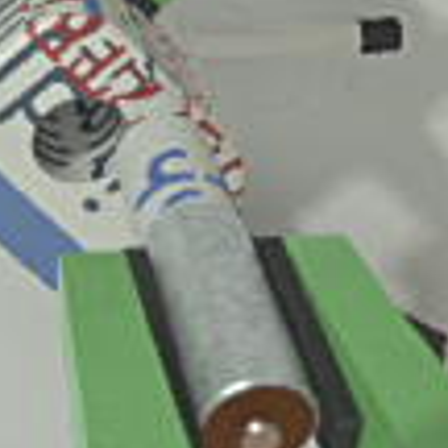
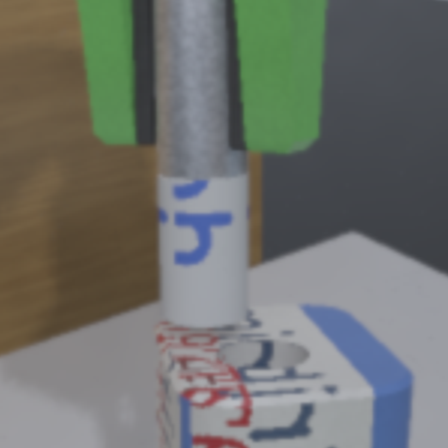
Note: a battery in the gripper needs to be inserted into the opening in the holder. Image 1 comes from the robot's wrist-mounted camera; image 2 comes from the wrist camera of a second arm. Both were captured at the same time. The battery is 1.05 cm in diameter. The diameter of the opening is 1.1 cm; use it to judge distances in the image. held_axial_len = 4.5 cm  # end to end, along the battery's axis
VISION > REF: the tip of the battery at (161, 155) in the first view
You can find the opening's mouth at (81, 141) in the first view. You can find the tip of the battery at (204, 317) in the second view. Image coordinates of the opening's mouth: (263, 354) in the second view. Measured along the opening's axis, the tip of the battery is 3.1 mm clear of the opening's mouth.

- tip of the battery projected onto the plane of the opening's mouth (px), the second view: (205, 341)
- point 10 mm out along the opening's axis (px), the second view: (263, 271)
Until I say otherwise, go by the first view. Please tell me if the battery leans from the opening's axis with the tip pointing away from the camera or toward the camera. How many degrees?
0°
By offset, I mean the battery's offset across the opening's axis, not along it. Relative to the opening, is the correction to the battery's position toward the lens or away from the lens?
Toward the lens
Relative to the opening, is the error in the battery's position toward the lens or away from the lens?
Away from the lens
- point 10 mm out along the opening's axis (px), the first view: (93, 189)
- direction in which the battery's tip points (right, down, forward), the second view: [0.03, 0.97, 0.24]
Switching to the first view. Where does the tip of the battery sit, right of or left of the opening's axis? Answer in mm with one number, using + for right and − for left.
7.9
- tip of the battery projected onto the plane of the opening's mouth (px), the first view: (156, 140)
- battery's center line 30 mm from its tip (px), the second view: (200, 66)
